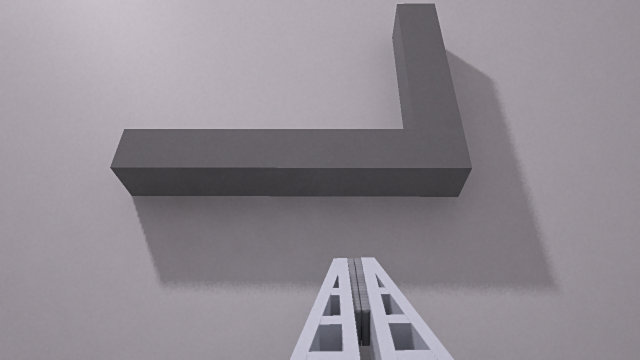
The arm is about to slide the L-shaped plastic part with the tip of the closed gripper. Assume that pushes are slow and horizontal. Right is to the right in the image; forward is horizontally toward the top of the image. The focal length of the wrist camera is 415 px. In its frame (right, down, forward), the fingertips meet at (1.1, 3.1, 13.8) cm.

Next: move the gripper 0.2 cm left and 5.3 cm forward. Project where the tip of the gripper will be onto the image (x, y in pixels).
(344, 147)

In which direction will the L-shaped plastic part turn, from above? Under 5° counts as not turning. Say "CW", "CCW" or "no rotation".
no rotation

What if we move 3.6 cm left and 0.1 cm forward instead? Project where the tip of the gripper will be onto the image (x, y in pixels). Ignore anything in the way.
(245, 272)
